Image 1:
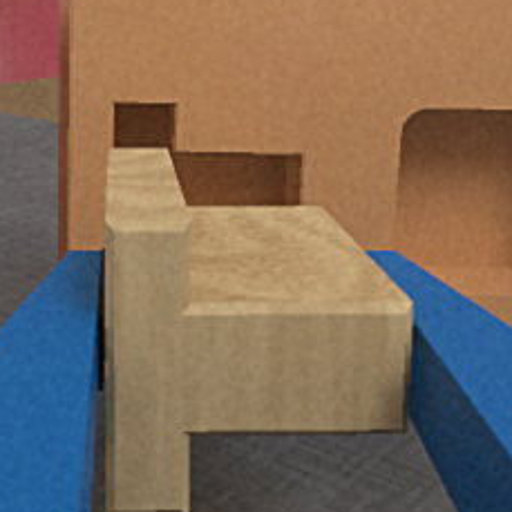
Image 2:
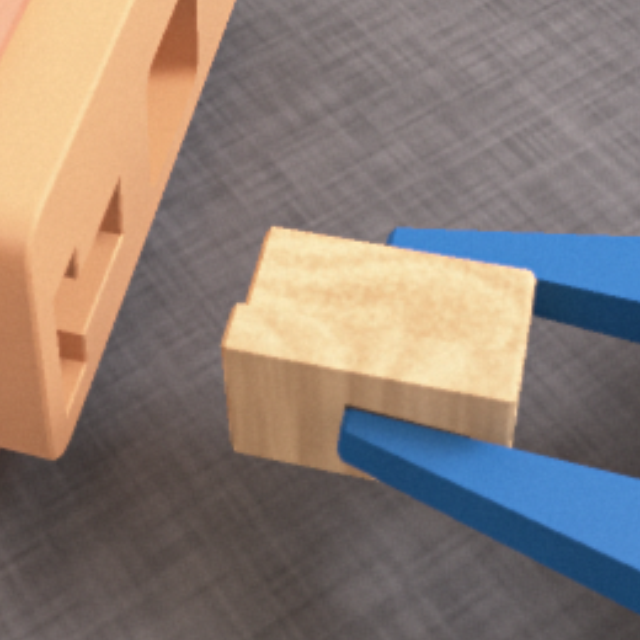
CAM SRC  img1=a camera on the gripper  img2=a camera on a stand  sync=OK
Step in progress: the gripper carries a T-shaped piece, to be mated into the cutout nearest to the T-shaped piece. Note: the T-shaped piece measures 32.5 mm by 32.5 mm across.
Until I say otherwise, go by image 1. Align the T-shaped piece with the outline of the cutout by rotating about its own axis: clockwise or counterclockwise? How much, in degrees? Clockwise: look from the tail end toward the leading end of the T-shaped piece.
clockwise, 1°

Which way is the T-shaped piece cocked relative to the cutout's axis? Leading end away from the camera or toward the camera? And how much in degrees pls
away, 3°

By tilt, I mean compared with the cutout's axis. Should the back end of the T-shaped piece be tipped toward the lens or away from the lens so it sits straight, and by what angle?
Away from the lens, 3°
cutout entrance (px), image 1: (206, 199)
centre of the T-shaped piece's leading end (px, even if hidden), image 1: (214, 251)
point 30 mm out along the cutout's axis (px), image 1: (222, 250)
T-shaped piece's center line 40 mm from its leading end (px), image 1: (248, 343)
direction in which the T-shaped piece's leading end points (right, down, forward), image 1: [-0.02, -0.13, 0.99]
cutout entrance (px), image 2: (92, 280)
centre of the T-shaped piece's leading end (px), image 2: (247, 322)
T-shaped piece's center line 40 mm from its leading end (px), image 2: (471, 364)
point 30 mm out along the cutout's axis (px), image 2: (252, 316)
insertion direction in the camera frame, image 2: [-0.97, -0.18, 0.19]
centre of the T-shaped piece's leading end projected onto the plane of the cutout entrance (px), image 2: (90, 287)
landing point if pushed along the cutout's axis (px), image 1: (199, 201)

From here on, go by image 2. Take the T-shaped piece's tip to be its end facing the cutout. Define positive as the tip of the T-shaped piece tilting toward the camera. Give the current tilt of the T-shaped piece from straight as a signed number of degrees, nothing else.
-2

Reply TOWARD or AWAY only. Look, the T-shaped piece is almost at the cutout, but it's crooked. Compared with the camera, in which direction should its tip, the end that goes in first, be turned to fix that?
TOWARD
